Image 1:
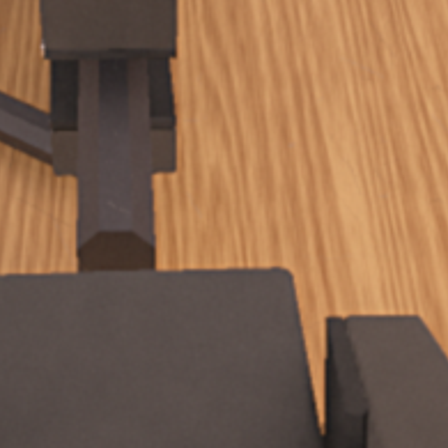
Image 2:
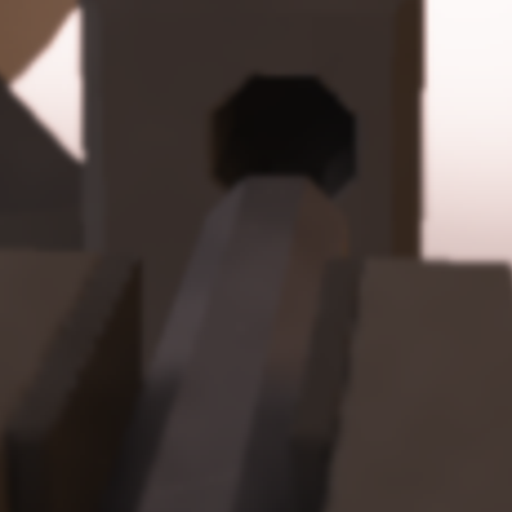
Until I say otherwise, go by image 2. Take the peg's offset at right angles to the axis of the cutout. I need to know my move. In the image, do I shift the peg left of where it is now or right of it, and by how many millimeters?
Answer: Left of it, 0.9 mm

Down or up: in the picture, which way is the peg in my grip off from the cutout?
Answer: down
